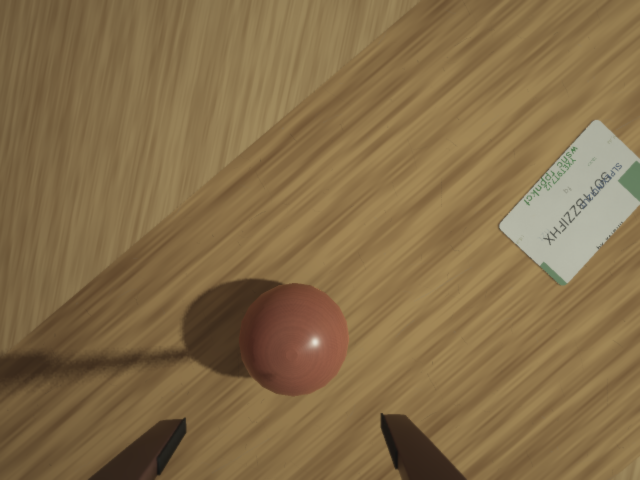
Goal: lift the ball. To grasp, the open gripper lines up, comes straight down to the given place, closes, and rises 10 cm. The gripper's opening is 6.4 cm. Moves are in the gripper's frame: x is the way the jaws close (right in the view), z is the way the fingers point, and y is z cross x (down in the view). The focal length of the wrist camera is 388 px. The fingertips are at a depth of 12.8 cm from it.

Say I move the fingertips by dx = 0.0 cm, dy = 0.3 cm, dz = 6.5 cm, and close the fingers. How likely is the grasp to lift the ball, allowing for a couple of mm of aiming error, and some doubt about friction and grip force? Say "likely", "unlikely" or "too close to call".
too close to call

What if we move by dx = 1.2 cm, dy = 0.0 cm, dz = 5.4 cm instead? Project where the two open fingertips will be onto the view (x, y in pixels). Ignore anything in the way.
(249, 366) and (386, 363)
